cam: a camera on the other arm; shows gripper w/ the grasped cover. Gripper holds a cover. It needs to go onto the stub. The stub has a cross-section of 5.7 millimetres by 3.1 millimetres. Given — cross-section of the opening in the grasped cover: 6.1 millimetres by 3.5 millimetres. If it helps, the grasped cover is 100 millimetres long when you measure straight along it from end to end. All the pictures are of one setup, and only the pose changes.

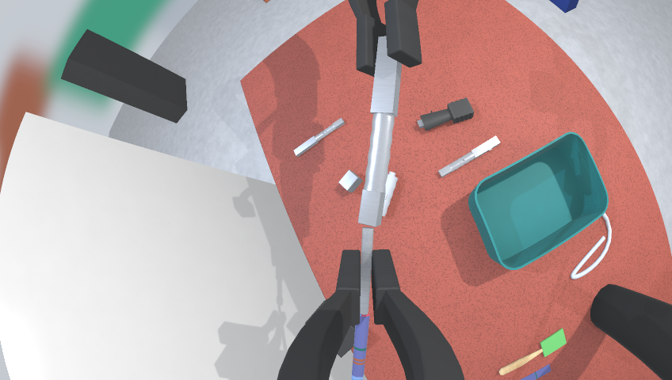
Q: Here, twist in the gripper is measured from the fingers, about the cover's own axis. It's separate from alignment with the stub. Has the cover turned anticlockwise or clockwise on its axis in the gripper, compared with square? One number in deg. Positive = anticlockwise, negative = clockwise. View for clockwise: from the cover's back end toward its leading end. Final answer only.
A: +22.4

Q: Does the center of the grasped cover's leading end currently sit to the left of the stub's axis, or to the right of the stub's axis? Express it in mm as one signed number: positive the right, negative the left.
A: +0.6
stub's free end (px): [368, 227]

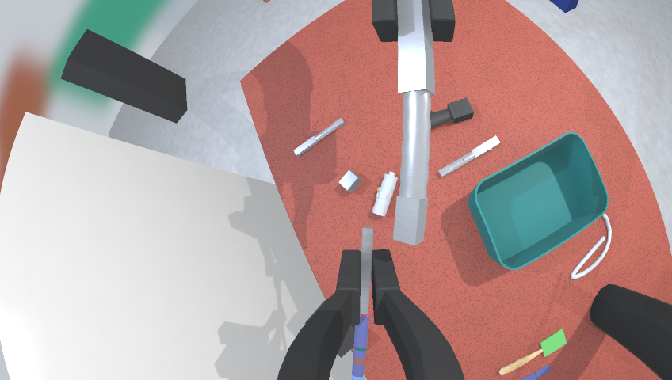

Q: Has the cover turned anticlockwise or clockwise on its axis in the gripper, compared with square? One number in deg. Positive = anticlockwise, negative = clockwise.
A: -26.5

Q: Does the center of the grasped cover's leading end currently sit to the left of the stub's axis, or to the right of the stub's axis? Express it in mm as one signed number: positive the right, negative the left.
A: +17.5
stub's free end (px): [368, 227]

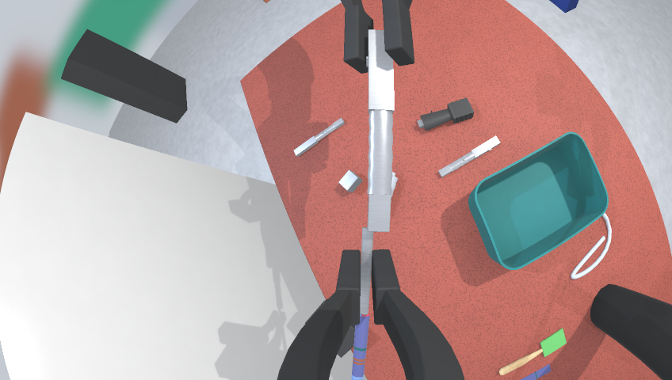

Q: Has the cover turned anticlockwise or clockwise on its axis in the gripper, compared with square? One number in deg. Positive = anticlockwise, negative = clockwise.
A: +30.9

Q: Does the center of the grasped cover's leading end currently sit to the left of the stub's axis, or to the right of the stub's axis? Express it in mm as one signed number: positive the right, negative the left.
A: +4.8
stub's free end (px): [368, 227]

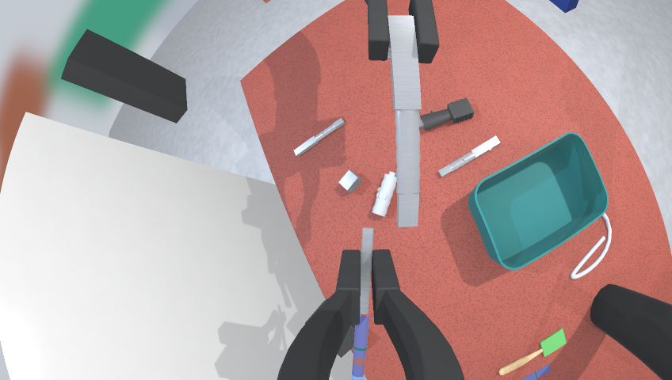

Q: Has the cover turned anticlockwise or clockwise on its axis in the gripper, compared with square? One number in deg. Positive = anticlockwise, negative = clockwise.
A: +0.5

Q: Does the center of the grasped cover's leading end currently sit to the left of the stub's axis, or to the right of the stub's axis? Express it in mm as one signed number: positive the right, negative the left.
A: +19.3
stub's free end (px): [368, 227]
